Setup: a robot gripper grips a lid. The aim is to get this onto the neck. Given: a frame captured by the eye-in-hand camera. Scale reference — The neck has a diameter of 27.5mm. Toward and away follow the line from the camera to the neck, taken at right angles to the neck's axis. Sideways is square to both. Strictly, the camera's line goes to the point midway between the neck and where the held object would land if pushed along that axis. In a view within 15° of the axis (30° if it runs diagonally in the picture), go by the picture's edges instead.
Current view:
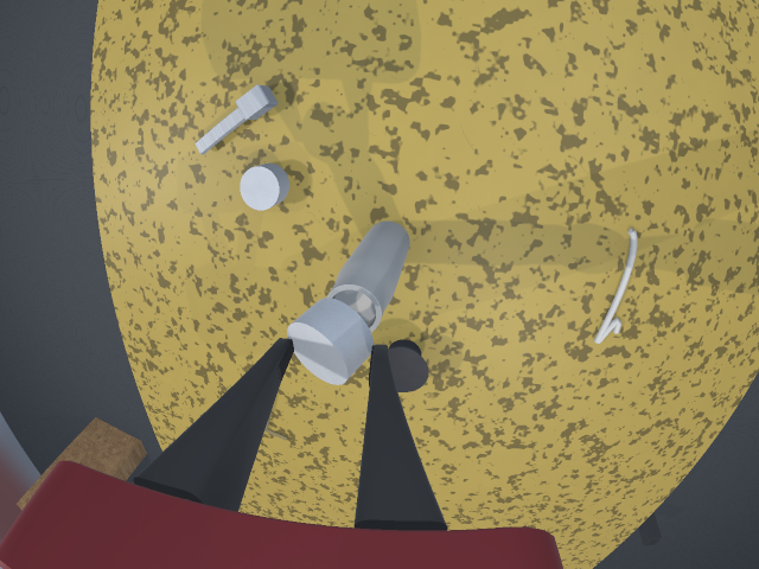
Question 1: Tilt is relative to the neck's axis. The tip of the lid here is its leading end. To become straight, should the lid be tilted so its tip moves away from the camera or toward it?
It should be tilted so its tip moves away from the camera.

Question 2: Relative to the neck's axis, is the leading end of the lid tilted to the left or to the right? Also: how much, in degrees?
Right, 16 degrees

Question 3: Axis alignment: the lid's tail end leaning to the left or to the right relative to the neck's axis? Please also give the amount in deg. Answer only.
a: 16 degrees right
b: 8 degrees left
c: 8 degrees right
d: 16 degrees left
d
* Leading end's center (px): (343, 329)
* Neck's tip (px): (352, 311)
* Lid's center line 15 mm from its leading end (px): (320, 350)
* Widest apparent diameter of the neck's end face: 57 px
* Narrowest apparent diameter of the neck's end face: 48 px
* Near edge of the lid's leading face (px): (350, 306)
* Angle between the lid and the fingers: 34 degrees
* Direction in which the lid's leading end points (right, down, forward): [0.55, -0.51, 0.66]
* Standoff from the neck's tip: 0.016 m
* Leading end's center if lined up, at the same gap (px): (343, 329)
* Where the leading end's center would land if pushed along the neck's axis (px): (352, 311)
